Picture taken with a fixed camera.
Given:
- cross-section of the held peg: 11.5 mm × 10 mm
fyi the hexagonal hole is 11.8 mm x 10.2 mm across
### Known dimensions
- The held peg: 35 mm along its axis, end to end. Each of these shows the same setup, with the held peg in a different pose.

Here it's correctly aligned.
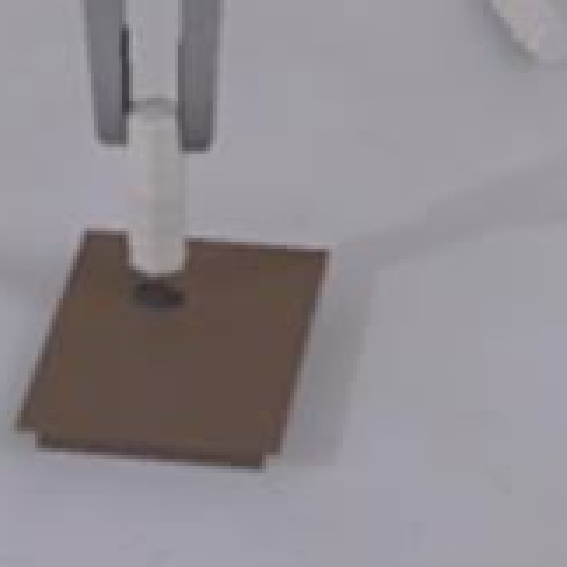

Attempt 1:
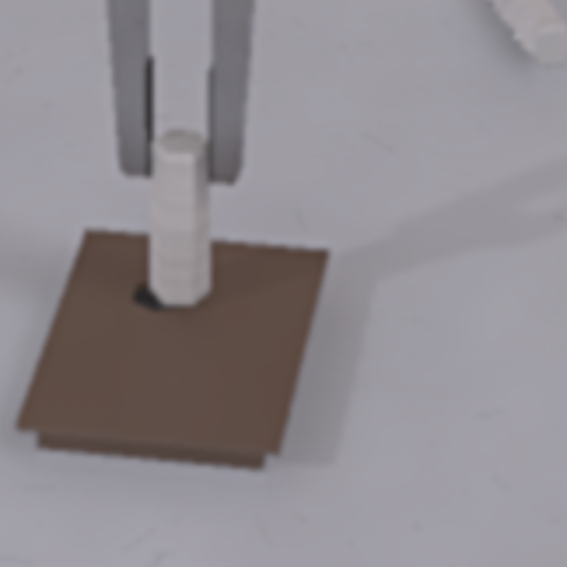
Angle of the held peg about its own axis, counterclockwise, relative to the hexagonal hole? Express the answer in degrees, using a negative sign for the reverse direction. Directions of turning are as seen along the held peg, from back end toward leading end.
-24
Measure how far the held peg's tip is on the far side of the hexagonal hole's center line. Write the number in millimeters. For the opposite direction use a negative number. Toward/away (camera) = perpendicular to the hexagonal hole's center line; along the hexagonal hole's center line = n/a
-0.6
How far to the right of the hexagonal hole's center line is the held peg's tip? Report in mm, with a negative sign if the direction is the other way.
+4.1
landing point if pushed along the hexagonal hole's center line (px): x=180, y=296

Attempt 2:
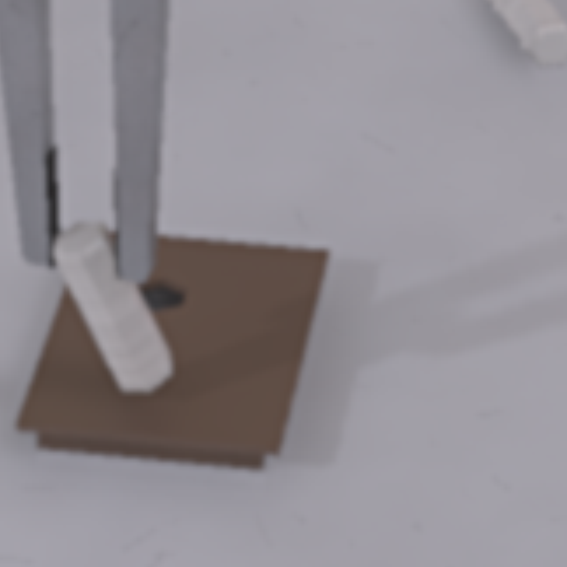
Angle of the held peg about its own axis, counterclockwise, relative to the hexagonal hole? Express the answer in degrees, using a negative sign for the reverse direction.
+13
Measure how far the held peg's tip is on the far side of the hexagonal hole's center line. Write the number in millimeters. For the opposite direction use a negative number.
-33.1
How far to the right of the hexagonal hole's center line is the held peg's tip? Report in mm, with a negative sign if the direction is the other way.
-2.6
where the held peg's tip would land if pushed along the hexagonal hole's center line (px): x=148, y=394

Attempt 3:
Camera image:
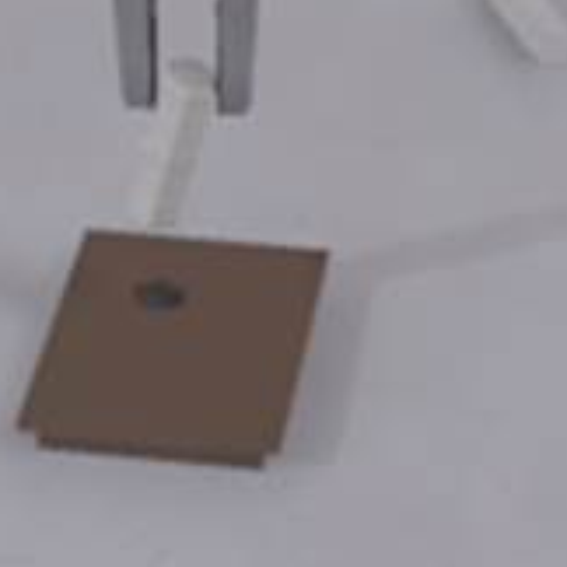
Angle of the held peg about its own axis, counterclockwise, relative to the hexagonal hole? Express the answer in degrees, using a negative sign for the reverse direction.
+2
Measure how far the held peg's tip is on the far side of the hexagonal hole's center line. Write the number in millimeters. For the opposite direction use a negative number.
-5.3
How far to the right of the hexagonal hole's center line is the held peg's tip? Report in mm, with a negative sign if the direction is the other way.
-1.0
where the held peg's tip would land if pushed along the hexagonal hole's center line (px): x=154, y=310

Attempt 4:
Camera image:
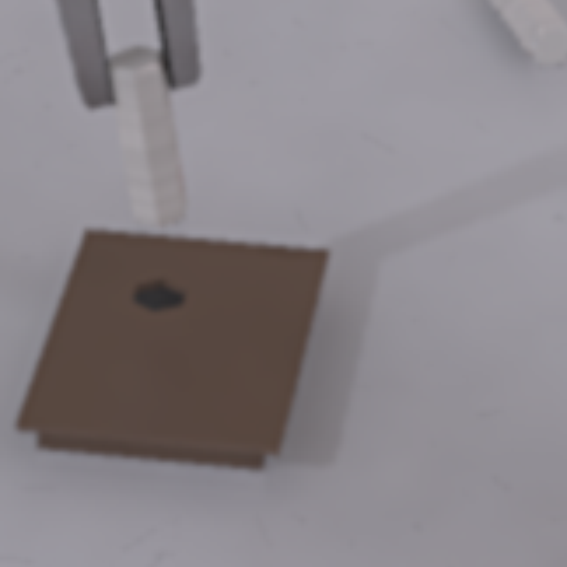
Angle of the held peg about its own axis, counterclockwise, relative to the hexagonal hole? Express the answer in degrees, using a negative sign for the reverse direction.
+6
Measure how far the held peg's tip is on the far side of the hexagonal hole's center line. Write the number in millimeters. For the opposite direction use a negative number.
+3.0
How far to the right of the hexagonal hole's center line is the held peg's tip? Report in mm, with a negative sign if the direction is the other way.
+0.7
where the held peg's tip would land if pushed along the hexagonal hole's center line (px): x=162, y=286

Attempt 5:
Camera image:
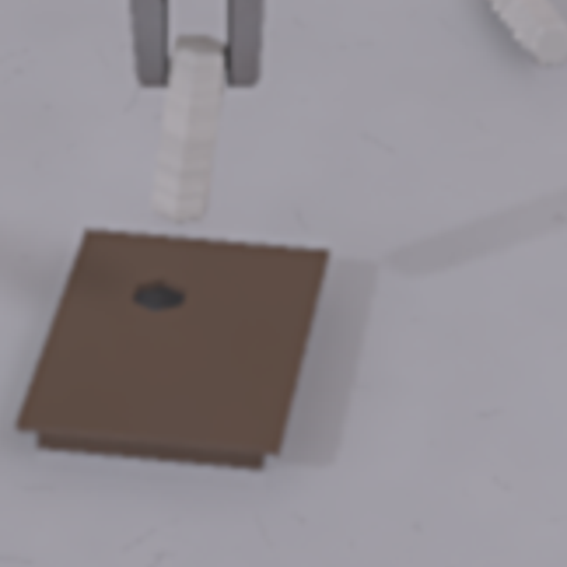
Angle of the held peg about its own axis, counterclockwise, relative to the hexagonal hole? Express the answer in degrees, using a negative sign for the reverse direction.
0
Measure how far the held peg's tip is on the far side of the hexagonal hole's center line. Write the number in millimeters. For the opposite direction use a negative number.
-5.2
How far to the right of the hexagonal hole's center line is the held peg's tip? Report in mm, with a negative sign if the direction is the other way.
+4.1
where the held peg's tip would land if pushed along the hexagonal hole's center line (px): x=180, y=309

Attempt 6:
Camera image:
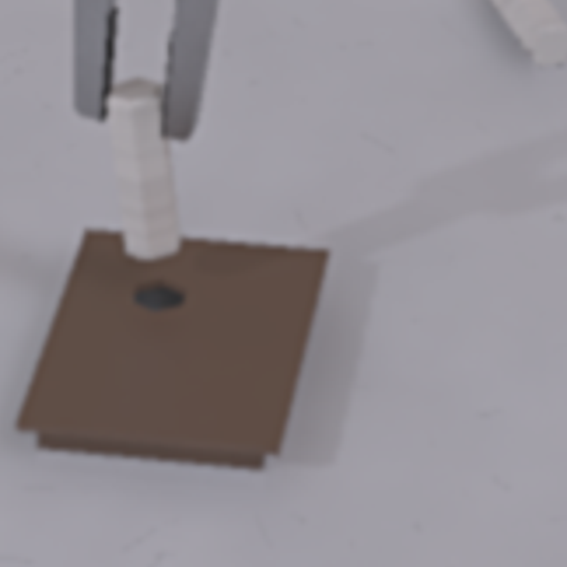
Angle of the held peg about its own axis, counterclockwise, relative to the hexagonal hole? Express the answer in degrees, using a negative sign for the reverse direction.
+2
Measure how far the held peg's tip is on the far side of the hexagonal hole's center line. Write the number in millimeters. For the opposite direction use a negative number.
+3.7
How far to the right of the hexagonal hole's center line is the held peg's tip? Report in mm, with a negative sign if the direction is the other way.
-0.8
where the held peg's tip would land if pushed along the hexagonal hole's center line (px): x=155, y=284

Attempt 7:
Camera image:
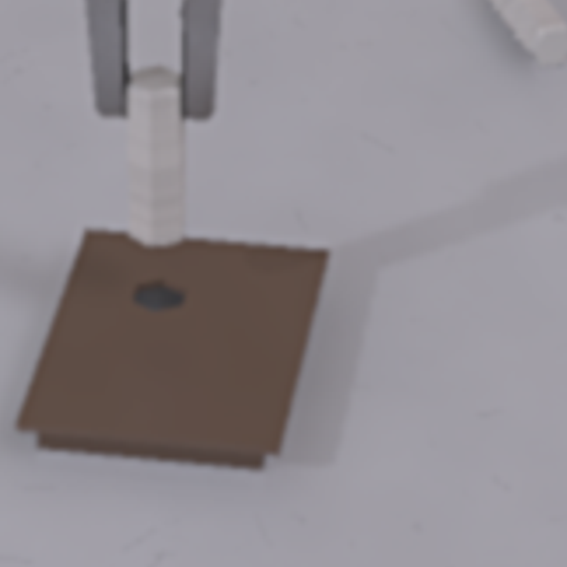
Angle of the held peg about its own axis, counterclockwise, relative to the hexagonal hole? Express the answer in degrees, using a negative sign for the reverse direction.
0
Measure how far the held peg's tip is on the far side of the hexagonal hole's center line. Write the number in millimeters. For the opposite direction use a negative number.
0.0
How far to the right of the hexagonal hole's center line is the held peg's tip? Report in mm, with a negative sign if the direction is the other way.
0.0
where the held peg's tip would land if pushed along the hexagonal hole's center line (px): x=159, y=295
